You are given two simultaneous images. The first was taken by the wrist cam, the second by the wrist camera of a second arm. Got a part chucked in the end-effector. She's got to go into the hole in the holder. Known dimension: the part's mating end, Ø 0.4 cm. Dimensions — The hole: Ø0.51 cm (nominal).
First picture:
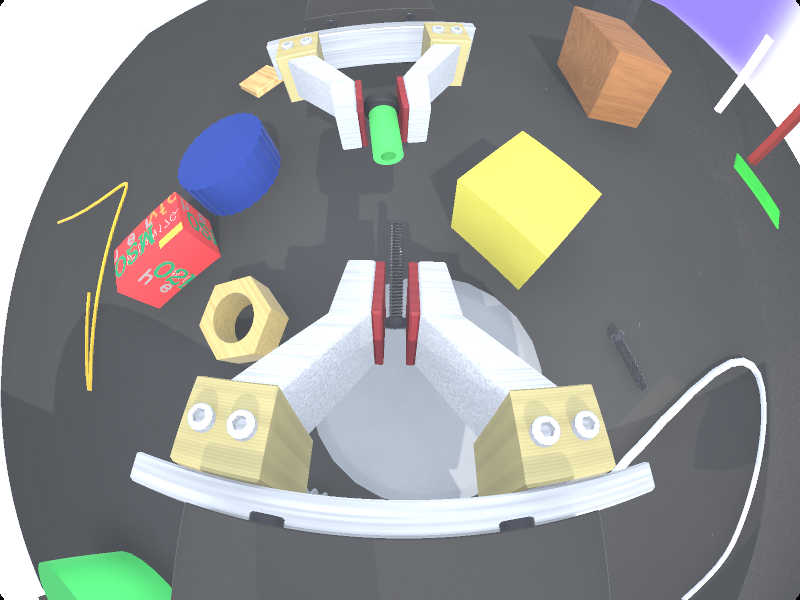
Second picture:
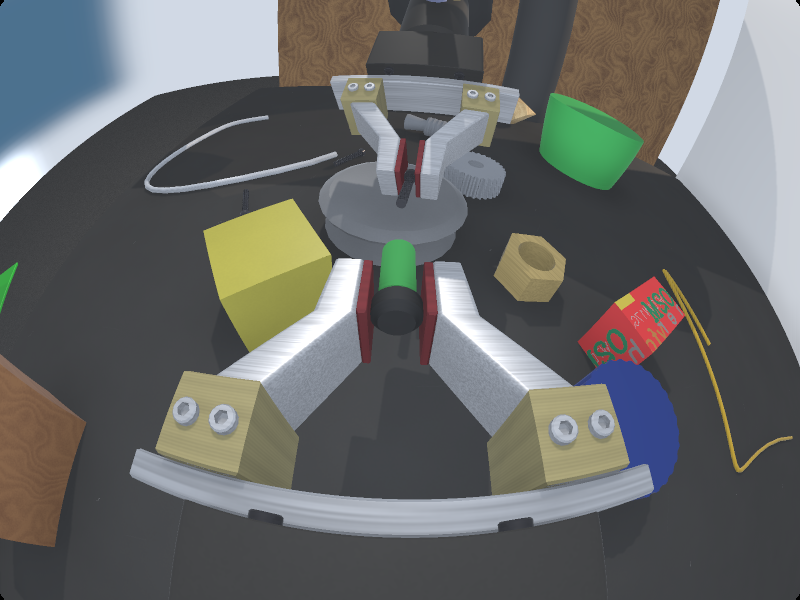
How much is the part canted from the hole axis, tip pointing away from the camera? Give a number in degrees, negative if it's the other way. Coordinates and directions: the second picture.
0
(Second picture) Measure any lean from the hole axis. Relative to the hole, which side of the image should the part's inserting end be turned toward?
Right
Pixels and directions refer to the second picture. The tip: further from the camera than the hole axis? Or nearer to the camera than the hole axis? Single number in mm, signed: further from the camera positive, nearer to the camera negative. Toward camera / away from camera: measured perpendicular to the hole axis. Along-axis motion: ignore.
-3.0
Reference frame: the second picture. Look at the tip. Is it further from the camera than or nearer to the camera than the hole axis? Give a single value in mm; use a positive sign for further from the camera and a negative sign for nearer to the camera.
-3.0
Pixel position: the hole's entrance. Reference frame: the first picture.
(388, 156)
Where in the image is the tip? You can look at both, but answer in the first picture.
(397, 223)
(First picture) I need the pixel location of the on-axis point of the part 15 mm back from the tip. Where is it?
(396, 274)
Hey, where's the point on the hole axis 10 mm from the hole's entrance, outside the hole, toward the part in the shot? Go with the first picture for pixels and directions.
(392, 181)
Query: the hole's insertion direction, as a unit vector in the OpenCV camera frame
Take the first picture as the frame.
[-0.13, -0.98, 0.17]
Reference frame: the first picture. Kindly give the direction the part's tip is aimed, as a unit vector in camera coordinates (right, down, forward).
[0.02, -0.99, 0.17]
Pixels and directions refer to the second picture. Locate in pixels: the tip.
(401, 203)
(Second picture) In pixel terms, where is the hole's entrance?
(398, 252)
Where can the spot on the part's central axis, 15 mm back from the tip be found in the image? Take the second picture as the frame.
(406, 187)
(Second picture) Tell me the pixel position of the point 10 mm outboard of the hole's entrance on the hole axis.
(399, 234)
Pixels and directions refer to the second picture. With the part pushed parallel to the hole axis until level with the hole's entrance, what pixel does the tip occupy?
(399, 245)
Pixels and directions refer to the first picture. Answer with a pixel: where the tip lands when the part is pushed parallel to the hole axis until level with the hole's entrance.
(387, 151)
